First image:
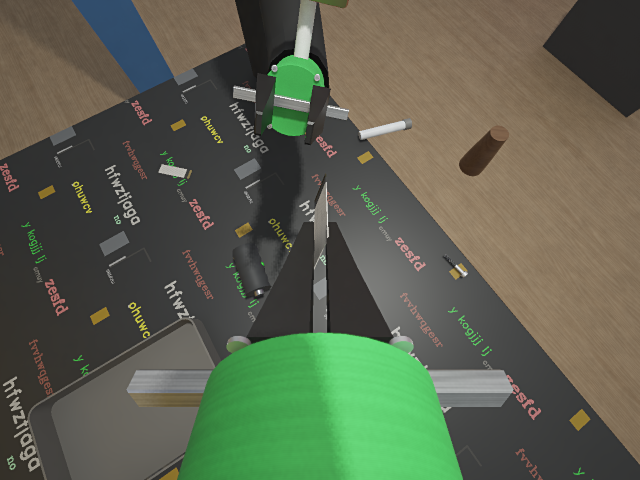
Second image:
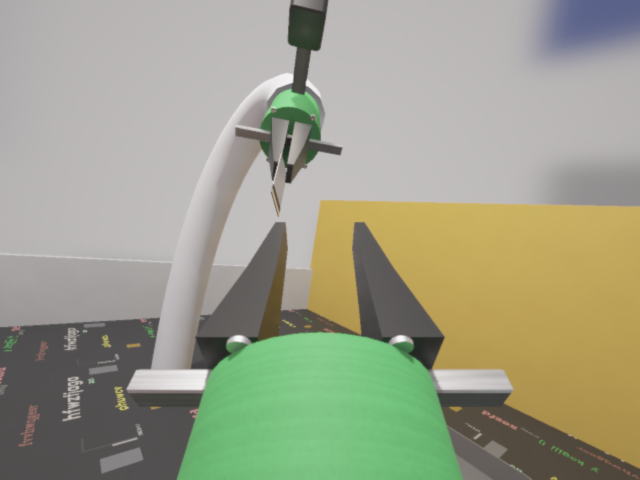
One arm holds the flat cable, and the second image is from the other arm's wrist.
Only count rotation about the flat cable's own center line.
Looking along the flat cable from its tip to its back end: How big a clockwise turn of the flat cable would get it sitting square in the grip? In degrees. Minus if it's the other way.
20

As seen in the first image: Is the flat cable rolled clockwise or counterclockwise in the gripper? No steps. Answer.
clockwise
